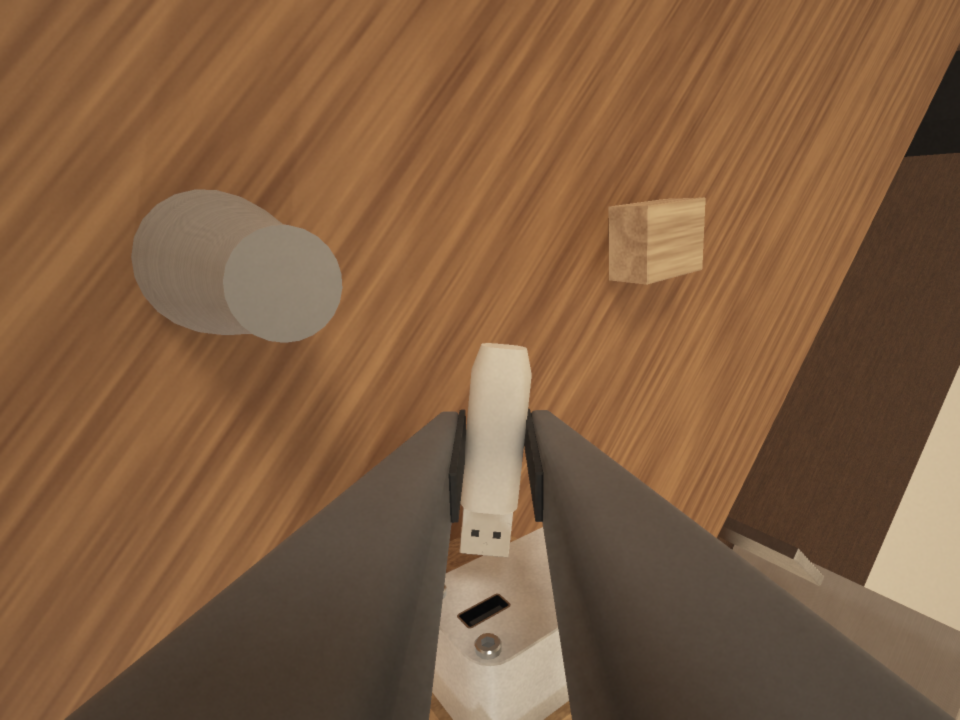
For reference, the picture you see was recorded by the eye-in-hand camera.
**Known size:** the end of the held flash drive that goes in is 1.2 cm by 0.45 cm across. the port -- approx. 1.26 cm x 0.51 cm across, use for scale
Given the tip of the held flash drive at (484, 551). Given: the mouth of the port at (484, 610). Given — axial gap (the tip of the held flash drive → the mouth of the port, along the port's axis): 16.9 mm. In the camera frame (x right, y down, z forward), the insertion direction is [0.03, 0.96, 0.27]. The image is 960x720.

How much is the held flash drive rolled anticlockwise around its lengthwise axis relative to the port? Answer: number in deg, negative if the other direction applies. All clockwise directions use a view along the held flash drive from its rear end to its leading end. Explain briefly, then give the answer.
Across its leading end, its midline runs from (459, 548) to (508, 553)
Matched to the port, that would run from (464, 557) to (502, 545)
So it's rolled about 38° clockwise
Answer: -38
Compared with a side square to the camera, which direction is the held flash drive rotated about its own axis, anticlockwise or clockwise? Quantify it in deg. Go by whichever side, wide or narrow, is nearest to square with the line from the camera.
2° anticlockwise
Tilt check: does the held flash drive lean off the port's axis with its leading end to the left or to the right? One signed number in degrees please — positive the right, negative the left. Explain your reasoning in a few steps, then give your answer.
Leading end at (484, 551)
50 mm back along its center line: (503, 352)
If it were straight, that would be at (478, 356)
The difference has a component of 25.8 px to the right
At about 4.41 px/mm, that's 25.8 / 4.41 = 5.9 mm
Its rear end leans asin(5.9 / 50) = 7° that way, so its leading end points to the left
Answer: -7
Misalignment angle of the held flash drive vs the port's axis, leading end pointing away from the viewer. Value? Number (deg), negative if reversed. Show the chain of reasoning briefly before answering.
If it were straight, the held flash drive would be seen about 55° from end-on
It's seen about 60° from end-on
Its rear end leans 60 - 55 = 5° away from the viewer, so its leading end points toward the viewer
Answer: -5
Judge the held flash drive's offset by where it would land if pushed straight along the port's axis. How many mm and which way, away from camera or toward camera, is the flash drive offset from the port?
0.8 mm away from the camera.
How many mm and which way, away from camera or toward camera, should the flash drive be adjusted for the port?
0.8 mm toward the camera.
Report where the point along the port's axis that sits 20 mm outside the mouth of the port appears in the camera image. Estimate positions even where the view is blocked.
(482, 542)
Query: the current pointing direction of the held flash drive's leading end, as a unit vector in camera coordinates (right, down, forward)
[-0.09, 0.98, 0.18]
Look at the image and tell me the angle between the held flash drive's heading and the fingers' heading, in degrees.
94
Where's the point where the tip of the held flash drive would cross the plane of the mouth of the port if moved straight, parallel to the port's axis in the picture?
(485, 608)
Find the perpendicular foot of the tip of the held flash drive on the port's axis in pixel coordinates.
(482, 552)
